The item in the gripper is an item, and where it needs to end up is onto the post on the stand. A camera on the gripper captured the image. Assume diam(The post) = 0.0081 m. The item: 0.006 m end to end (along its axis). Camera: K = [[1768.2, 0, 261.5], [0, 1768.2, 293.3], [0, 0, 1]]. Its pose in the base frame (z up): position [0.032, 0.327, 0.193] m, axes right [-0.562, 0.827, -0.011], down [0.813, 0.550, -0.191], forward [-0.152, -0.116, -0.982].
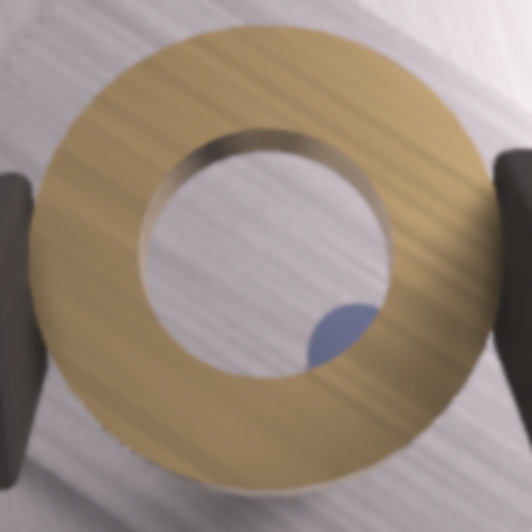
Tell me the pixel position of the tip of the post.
x=358, y=352
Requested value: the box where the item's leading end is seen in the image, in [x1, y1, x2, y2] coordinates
[40, 53, 492, 496]
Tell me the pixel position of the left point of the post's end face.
x=307, y=352
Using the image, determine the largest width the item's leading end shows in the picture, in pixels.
453 px
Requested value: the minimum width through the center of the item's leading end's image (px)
440 px
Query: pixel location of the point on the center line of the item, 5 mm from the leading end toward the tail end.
x=266, y=254
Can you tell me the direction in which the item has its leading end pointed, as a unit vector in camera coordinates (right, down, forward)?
[0.01, 0.19, 0.98]
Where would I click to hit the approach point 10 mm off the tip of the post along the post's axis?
x=363, y=331
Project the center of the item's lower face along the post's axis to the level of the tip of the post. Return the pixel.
x=268, y=320
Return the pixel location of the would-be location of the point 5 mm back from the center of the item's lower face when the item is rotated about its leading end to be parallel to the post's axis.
x=266, y=254
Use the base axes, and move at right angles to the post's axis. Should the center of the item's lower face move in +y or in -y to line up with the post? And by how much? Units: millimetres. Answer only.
+y, 7.4 mm
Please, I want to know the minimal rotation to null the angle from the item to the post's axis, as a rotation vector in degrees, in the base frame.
[0, 0, 0]
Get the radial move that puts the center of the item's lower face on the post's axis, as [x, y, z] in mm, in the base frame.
[-1.8, 7.4, 0.0]
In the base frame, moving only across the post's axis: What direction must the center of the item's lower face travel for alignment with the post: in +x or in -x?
-x
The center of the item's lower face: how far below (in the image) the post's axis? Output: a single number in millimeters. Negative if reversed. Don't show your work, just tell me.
-2.6
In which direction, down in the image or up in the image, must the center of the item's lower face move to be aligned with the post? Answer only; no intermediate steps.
down
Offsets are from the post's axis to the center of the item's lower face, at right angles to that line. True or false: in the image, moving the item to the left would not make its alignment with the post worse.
False
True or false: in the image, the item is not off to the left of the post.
False
